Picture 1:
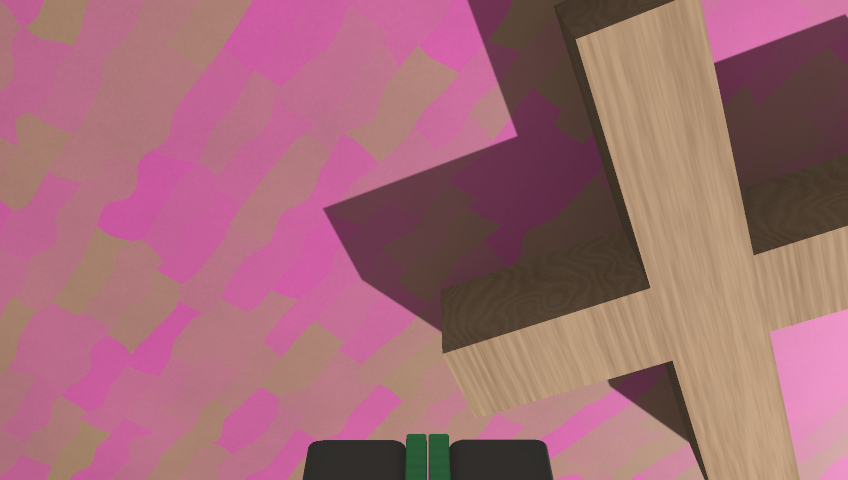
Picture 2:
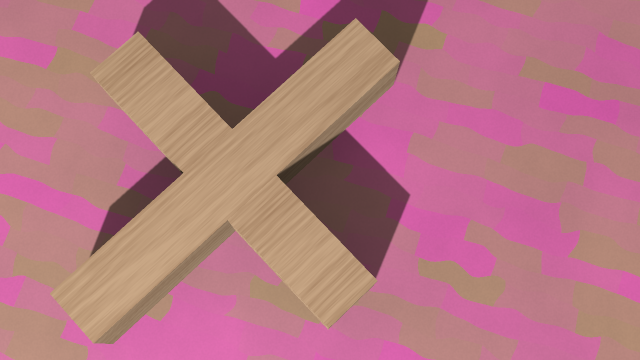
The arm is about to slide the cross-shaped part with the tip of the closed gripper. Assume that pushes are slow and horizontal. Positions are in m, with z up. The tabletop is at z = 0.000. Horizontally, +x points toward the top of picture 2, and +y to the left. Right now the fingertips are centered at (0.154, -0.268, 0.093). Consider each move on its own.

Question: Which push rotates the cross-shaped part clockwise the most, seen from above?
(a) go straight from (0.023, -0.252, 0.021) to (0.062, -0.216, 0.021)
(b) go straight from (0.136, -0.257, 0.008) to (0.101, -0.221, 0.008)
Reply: (a)

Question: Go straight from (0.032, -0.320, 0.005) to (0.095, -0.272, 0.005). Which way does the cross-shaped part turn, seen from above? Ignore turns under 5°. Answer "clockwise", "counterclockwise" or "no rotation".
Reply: counterclockwise

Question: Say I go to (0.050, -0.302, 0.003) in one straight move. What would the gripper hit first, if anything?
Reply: The cross-shaped part

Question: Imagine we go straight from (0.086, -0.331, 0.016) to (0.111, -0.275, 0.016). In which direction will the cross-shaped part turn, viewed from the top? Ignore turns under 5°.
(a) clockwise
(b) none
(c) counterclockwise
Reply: c

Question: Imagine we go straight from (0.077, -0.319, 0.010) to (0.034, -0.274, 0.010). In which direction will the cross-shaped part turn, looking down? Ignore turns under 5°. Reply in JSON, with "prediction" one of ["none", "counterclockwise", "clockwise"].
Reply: {"prediction": "clockwise"}

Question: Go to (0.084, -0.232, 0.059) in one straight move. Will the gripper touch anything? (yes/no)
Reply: no

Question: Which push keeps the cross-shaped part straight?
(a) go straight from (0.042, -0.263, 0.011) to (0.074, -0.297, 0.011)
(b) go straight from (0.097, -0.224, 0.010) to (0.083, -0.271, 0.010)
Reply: (b)

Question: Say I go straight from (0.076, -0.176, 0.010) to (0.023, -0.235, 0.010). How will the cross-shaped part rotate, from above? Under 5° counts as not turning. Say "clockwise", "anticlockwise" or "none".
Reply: anticlockwise

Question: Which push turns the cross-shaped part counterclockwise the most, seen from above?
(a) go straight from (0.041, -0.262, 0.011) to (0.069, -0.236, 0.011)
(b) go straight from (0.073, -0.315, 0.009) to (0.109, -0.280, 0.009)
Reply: (b)
